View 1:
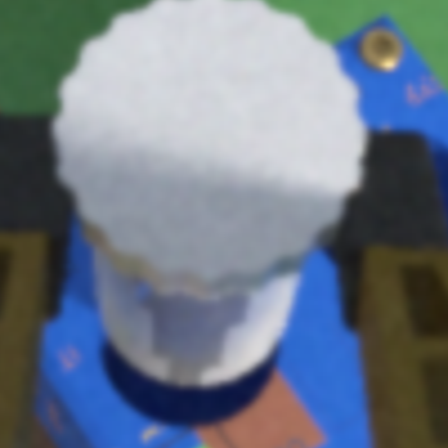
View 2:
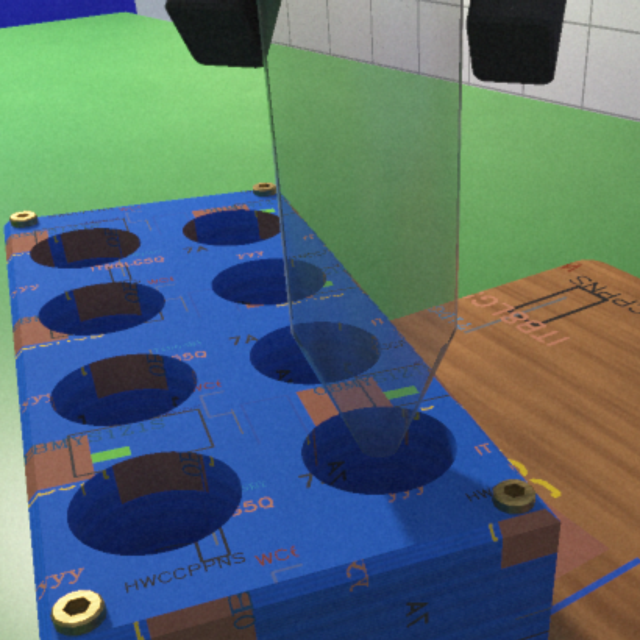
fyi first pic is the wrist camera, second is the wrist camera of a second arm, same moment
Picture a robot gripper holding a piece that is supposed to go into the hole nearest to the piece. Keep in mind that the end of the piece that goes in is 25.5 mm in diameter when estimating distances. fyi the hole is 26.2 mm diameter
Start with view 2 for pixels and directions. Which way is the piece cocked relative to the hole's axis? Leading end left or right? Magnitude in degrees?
0°
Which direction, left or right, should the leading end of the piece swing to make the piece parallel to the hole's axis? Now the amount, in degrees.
0°
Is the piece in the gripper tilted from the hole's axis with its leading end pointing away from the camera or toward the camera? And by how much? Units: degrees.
0°
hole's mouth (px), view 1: (189, 339)
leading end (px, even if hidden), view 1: (189, 339)
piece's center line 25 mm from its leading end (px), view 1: (194, 285)
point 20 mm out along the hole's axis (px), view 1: (193, 297)
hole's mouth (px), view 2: (379, 447)
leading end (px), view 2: (379, 446)
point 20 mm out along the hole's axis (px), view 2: (375, 341)
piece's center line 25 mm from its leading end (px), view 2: (374, 311)
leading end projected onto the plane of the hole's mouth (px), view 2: (379, 447)
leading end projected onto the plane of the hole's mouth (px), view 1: (189, 339)
